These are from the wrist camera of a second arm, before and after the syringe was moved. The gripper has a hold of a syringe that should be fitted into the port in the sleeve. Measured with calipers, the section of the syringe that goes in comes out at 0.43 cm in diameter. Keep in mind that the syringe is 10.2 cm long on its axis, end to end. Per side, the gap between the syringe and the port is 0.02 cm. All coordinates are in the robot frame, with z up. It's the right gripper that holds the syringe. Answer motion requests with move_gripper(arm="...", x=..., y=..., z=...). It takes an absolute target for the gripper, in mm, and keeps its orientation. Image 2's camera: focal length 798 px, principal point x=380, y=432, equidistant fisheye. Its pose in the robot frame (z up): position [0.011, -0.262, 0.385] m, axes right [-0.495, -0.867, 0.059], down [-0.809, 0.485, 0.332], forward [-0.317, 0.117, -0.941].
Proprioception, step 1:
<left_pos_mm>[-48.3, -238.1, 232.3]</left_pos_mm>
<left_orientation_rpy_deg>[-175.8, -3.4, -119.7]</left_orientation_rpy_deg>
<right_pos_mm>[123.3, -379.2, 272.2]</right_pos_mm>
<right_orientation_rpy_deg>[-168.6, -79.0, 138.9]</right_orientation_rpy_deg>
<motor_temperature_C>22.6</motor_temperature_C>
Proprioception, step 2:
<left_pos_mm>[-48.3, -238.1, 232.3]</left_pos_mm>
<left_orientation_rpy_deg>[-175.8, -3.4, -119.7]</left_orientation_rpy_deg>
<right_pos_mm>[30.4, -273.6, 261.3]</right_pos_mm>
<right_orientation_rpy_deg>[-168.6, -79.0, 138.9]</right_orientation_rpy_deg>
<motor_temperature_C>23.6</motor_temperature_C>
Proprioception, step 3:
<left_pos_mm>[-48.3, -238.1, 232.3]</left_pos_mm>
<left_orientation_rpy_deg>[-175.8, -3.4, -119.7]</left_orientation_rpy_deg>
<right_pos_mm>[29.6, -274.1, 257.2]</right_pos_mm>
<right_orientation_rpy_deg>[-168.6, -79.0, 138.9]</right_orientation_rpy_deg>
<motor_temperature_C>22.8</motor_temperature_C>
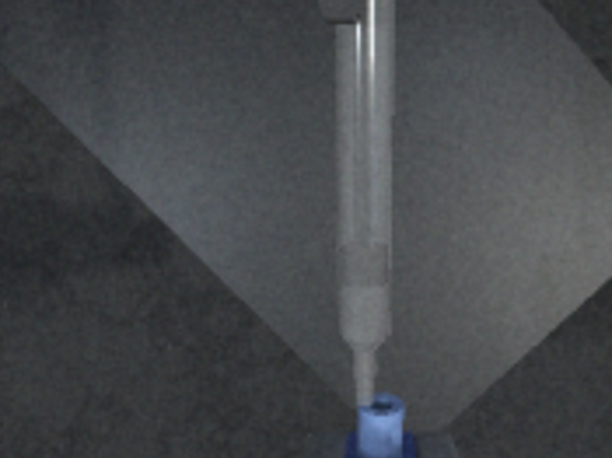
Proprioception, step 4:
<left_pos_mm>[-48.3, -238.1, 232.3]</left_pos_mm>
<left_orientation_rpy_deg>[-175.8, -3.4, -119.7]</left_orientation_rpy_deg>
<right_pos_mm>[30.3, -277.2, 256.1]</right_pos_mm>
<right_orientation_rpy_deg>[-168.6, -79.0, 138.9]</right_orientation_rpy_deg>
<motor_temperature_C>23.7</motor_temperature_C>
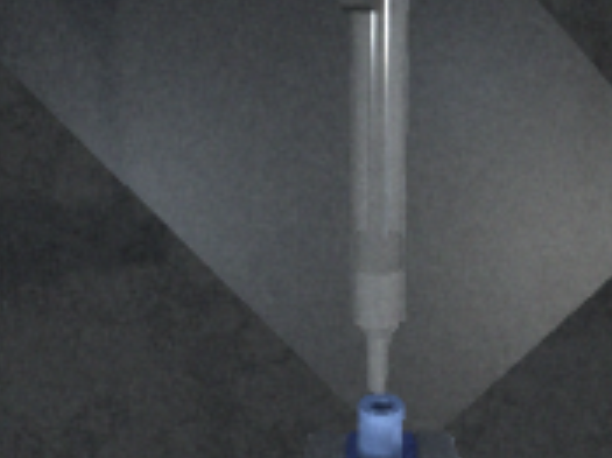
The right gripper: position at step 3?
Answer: [29.6, -274.1, 257.2]
